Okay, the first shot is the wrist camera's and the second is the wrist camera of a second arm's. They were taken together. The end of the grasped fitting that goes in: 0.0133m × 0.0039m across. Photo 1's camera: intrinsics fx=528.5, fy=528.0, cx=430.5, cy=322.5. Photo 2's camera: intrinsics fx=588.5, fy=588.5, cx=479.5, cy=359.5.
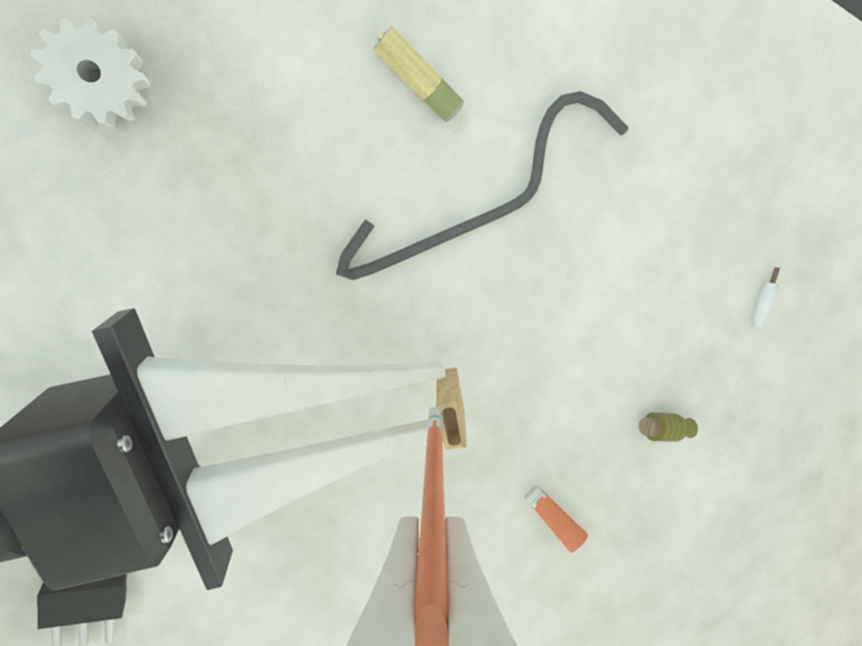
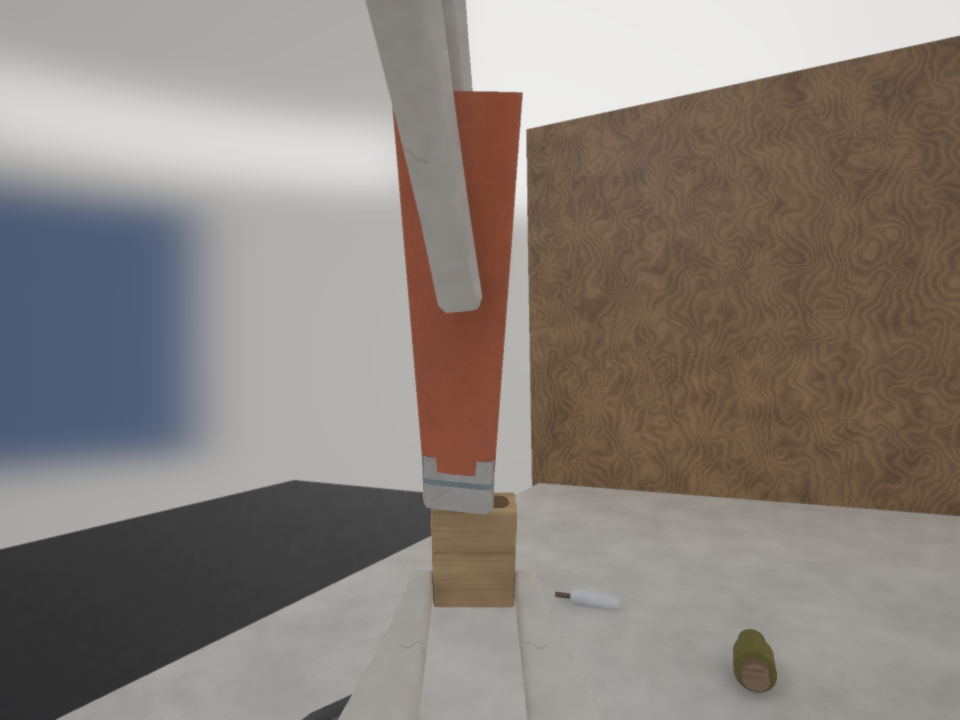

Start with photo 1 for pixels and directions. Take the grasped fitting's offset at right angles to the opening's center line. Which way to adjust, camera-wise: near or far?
Far.

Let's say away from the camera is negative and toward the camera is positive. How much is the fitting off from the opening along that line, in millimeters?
+2.2 mm

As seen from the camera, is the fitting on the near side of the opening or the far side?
near

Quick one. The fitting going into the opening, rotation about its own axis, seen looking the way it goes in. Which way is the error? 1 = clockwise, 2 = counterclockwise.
1

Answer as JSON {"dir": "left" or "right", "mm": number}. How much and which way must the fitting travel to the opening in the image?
{"dir": "right", "mm": 5.1}
